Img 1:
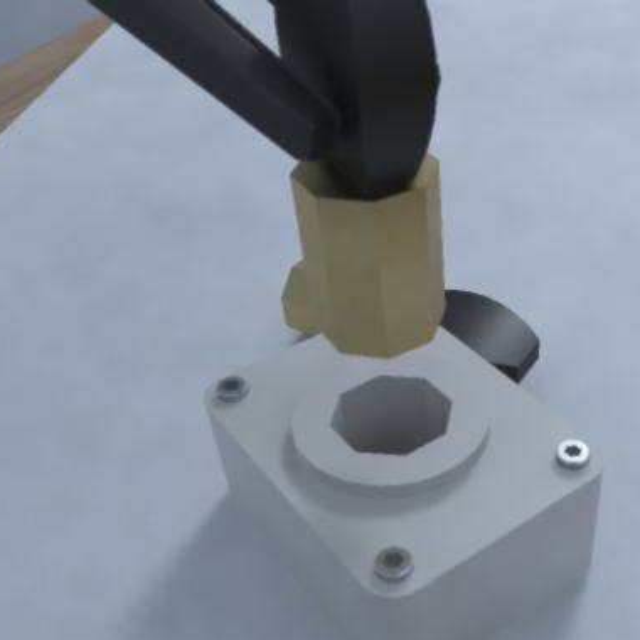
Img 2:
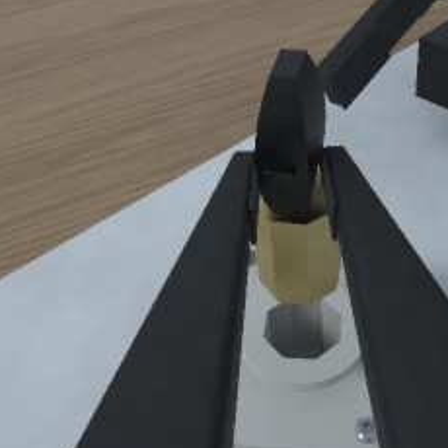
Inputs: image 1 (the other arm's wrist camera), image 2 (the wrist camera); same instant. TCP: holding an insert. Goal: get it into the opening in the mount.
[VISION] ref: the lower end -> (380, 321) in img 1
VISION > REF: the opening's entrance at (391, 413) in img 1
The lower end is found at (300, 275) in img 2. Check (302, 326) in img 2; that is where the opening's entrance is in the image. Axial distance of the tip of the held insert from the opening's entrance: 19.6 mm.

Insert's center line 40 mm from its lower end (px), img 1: (355, 68)
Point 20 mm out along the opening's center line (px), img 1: (382, 319)
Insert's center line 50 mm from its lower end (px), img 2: (290, 107)
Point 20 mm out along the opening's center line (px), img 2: (299, 273)
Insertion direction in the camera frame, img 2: [0.05, 0.83, 0.56]
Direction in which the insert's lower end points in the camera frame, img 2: [0.05, 0.83, 0.56]
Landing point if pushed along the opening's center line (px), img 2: (303, 326)
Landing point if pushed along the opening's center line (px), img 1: (390, 413)

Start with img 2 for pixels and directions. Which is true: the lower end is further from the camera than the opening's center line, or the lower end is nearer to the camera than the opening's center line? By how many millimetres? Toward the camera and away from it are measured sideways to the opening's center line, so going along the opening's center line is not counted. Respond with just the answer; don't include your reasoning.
Nearer, 0.2 mm

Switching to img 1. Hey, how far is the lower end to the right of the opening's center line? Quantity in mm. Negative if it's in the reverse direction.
-0.3
